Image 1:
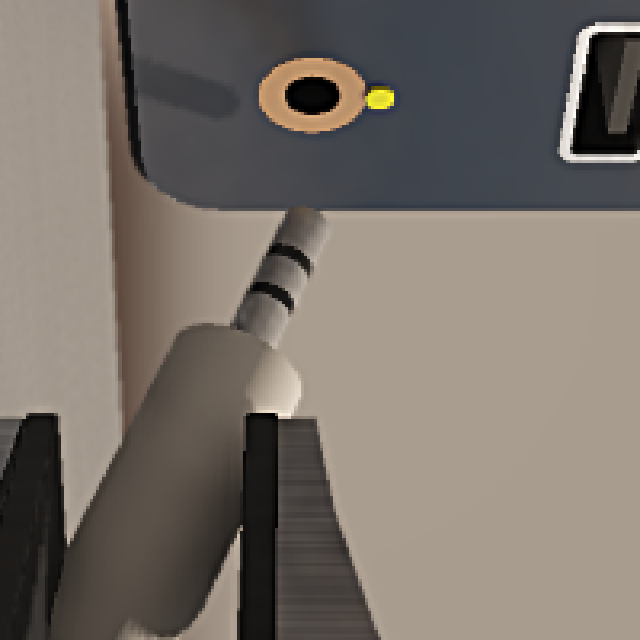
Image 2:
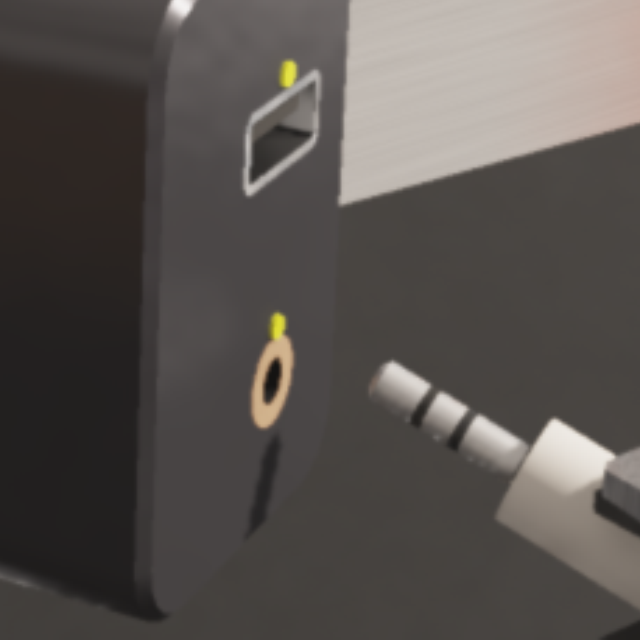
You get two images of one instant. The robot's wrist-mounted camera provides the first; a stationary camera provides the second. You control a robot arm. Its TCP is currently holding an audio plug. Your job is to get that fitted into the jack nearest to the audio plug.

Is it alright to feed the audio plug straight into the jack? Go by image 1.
No. Tilt the audio plug's rear end 21° right, pivoting on its tip. Shift the audio plug 5 mm towards the camera. Then push it straight in.
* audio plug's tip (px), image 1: (310, 217)
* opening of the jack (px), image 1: (312, 95)
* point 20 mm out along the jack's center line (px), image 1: (315, 318)
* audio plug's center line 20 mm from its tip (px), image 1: (202, 439)
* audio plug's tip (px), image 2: (376, 377)
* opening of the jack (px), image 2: (271, 381)
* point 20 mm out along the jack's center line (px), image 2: (505, 438)
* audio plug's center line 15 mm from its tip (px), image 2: (535, 475)
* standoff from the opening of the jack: 7 mm
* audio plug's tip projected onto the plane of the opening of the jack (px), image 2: (297, 358)
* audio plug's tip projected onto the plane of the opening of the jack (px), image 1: (309, 144)
